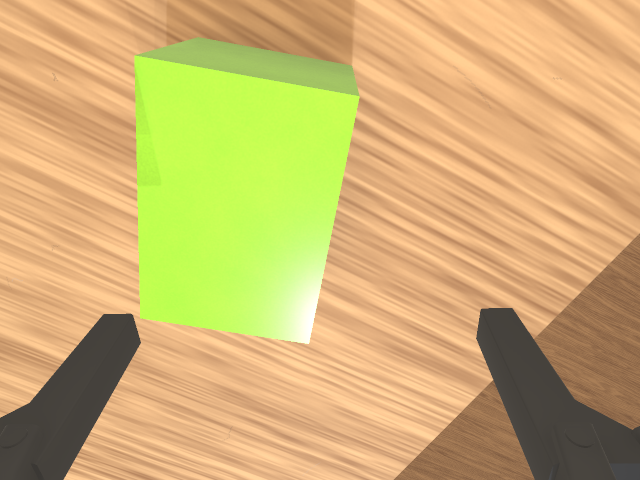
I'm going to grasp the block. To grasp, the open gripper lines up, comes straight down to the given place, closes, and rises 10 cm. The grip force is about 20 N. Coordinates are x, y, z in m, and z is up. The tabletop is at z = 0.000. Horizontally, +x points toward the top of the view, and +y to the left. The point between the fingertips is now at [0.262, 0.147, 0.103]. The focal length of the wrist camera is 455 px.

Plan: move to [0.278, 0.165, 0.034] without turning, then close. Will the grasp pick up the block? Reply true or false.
true

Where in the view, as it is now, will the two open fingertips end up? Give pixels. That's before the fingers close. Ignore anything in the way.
[154, 179] and [388, 173]

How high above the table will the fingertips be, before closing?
0.034 m
